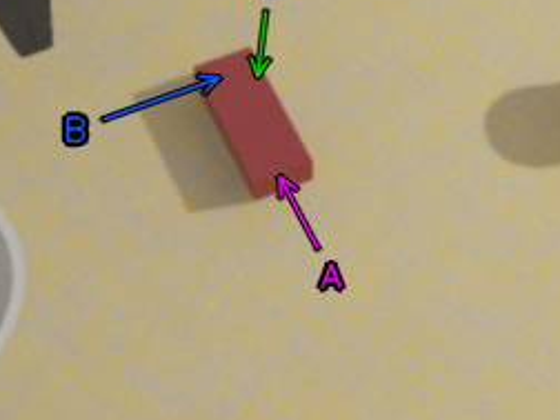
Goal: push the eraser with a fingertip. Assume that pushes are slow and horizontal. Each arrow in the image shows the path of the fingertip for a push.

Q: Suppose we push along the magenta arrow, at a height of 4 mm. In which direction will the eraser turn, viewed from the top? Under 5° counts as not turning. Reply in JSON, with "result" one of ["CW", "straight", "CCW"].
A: {"result": "straight"}

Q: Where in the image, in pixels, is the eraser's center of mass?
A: (252, 122)

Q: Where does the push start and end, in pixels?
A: From (317, 248) to (280, 177)
